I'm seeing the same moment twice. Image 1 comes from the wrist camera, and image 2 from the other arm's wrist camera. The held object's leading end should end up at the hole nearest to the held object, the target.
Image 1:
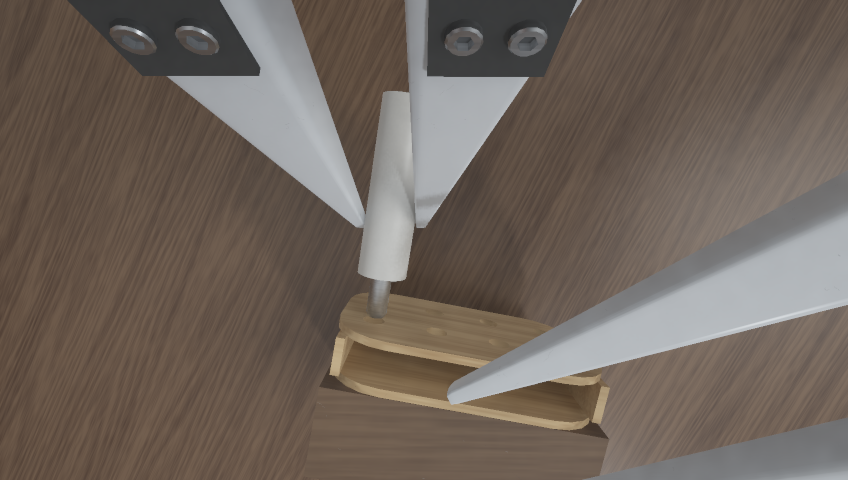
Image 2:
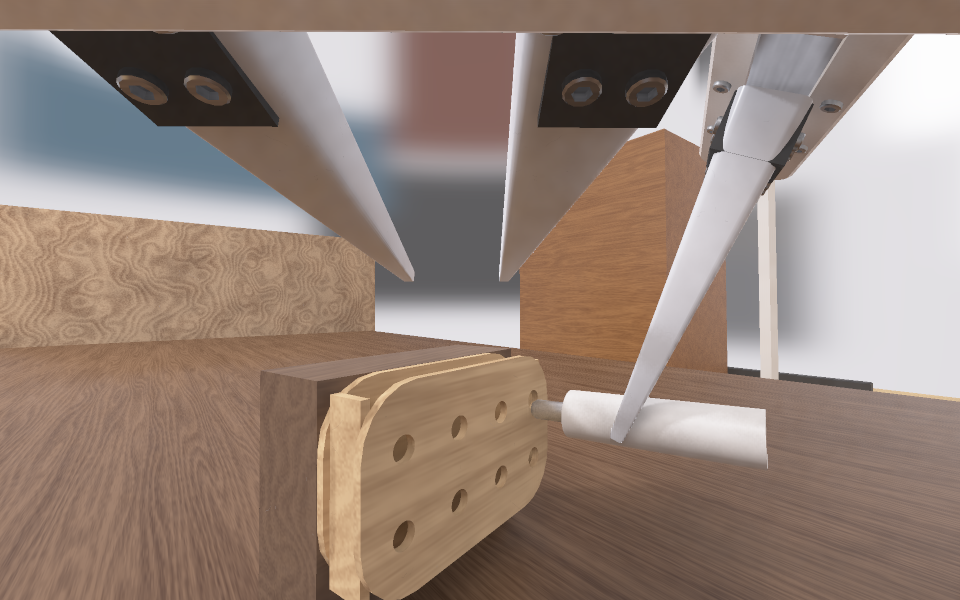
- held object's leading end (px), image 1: [375, 315]
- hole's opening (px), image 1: [373, 320]
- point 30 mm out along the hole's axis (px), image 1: [388, 240]
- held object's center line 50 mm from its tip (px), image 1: [395, 183]
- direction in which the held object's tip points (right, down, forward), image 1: [-0.16, 0.98, 0.14]
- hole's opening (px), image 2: [533, 399]
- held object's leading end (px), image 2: [534, 408]
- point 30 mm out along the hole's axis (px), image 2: [603, 410]
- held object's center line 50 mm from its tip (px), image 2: [662, 425]
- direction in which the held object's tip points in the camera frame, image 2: [-0.83, 0.04, 0.56]
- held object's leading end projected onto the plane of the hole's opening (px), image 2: [532, 408]
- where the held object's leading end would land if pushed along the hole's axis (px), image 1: [375, 317]
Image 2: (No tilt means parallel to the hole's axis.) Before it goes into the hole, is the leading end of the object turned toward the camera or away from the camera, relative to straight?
toward
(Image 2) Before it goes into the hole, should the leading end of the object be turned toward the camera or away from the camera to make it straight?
away
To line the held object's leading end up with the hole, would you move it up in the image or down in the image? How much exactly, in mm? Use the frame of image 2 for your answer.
up, 3 mm
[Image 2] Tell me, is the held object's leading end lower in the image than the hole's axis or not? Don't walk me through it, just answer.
yes
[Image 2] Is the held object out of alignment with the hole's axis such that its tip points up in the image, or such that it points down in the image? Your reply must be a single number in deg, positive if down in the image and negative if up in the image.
2
